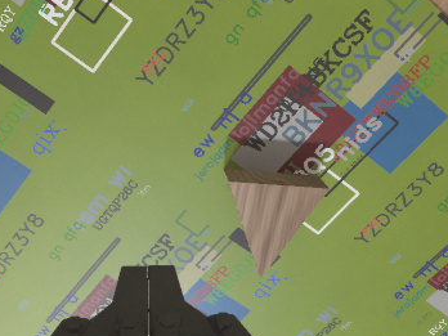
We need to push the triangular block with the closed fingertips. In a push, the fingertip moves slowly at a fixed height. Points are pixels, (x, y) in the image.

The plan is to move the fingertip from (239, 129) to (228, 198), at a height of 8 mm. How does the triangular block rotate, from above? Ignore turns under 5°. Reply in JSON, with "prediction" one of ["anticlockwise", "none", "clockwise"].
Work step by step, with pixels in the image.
In the image, it goes mostly down.
The center of mass is at (268, 210).
The push's line passes left of the center of mass.
Pushing down, left of the center of mass, turns it counterclockwise.
Answer: {"prediction": "anticlockwise"}
